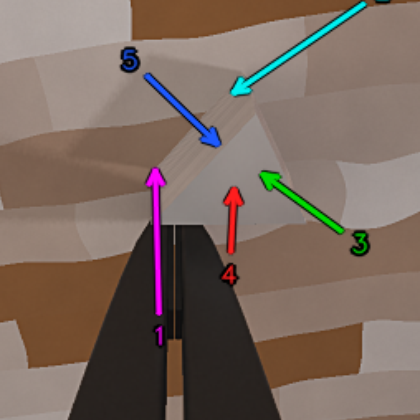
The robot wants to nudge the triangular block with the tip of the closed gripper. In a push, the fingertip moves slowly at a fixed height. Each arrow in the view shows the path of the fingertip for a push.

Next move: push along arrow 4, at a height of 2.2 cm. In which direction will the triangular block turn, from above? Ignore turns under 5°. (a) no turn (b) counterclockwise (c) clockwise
a
